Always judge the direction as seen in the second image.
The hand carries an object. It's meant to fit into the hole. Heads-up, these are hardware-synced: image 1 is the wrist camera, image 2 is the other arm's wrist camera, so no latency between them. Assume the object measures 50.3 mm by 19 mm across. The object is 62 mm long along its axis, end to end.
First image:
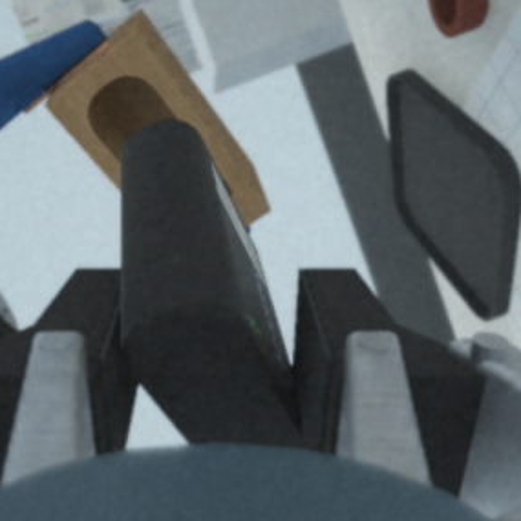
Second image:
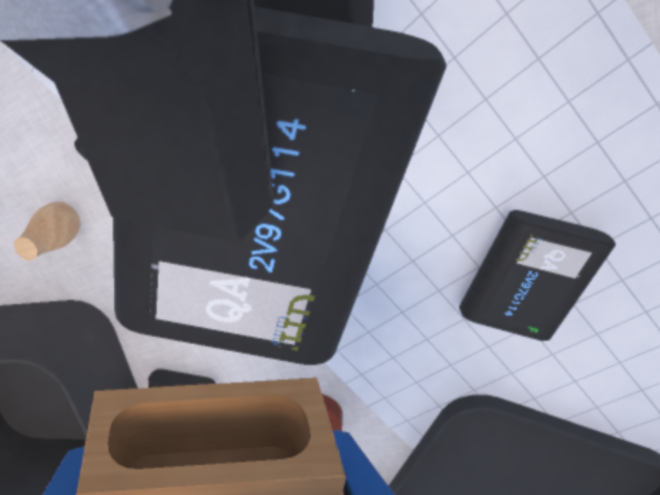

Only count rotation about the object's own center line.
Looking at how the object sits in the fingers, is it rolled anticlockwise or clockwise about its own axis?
anticlockwise
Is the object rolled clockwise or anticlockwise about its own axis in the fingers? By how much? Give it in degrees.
23.2 deg anticlockwise
